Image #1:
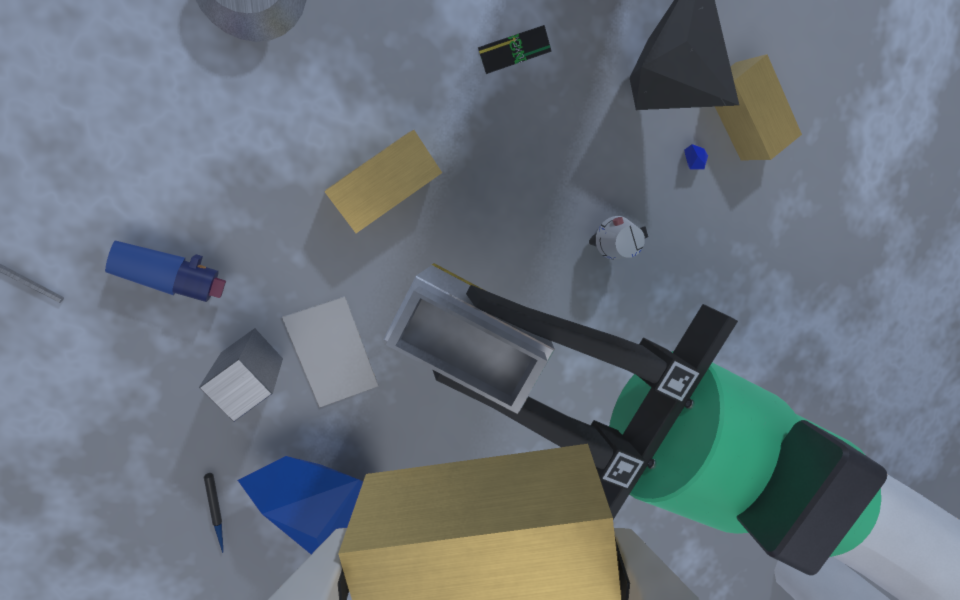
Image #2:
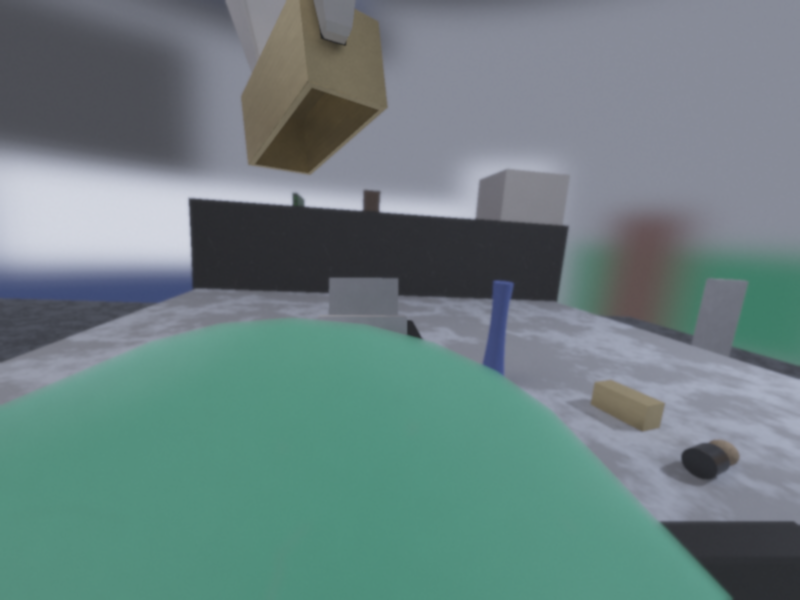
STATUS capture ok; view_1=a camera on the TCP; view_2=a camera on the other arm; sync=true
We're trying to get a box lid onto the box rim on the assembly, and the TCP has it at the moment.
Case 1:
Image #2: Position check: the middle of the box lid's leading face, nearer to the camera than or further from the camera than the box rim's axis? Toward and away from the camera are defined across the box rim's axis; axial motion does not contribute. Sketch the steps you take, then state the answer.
Image #2: leading end at (309, 140), box rim at (368, 290)
Image #1: leading end at (483, 501), box rim at (466, 353)
Let g be the gap along the axis, d the offset away from image #2's camera, and s the offset to the right in image #2
s ≈ -25.2 mm
In image #2 it looks 57.6 mm out along the axis: 0.99 g - 0.14 d - 0.01 s = 57.6
In image #1 it looks 15.6 mm across the axis (right is positive): -1.0 d + 0.09 s = 15.6
Solving: g = 55.4 mm, d = -17.9 mm
So: Nearer
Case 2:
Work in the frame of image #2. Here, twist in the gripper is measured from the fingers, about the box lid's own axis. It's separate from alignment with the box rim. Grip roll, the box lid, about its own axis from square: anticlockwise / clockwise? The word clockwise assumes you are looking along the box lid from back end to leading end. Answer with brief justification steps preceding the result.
Across its leading end, its midline runs from (271, 131) to (342, 147)
Square in the fingers, that would run from (270, 134) to (345, 145)
So it's rolled about 9° anticlockwise
So: Anticlockwise
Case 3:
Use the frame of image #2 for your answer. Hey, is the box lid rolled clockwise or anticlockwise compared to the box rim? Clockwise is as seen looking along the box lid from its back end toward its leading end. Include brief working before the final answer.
Across its leading end, its midline runs from (271, 131) to (342, 147)
Matched to the box rim, that would run from (272, 144) to (347, 136)
So it's rolled about 37° anticlockwise
So: Anticlockwise
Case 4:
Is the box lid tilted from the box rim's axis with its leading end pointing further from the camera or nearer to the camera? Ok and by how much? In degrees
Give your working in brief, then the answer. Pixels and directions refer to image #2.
Leading end at (309, 140)
30 mm back along its center line: (301, 63)
If it were straight, that would be at (312, 69)
The difference has a component of 4.8 px nearer to the camera
At about 2.01 px/mm, that's 4.8 / 2.01 = 2.4 mm
Its back end leans asin(2.4 / 30) = 5° that way, so its leading end points further from the camera
So: Further, 5°
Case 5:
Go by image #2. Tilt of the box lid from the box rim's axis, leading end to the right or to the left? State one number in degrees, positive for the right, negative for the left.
7
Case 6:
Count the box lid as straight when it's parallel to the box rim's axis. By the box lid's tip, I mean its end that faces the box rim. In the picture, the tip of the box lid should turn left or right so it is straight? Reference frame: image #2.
left
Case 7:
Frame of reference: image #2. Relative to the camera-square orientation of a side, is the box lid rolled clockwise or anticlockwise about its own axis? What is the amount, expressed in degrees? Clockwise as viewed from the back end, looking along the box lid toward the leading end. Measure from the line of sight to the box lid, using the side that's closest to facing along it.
Anticlockwise, 27°
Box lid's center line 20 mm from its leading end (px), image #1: (483, 553)
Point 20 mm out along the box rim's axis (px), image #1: (462, 367)
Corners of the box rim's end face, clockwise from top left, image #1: (413, 290), (547, 361), (517, 413), (385, 344)
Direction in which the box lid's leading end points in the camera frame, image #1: [0.00, -0.30, 0.95]
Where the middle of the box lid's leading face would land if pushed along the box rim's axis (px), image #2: (304, 281)
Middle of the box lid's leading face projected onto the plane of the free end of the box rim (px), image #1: (488, 427)
